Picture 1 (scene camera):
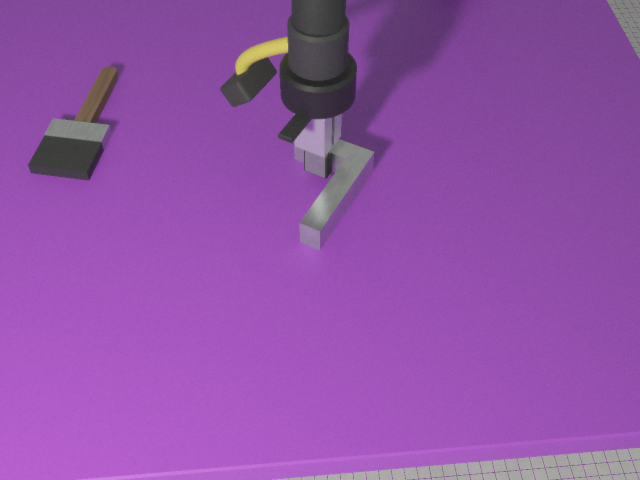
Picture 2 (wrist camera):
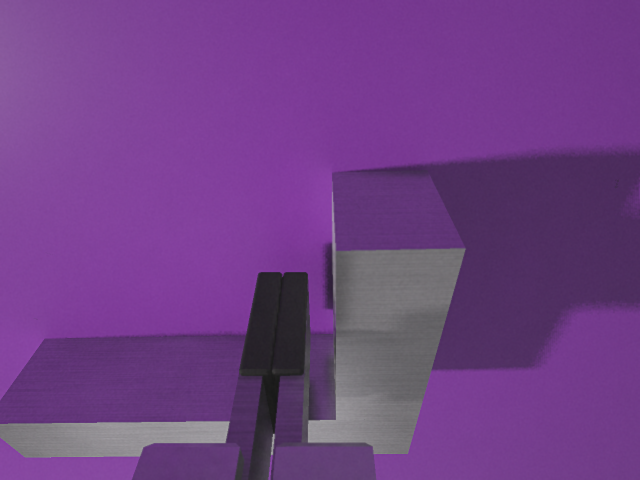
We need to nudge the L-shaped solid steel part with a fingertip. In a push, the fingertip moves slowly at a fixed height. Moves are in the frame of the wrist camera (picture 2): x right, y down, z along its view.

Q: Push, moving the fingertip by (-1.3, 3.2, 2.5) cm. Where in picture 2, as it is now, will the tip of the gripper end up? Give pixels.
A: (253, 386)

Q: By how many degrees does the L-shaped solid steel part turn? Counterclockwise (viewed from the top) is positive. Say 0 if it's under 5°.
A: 0
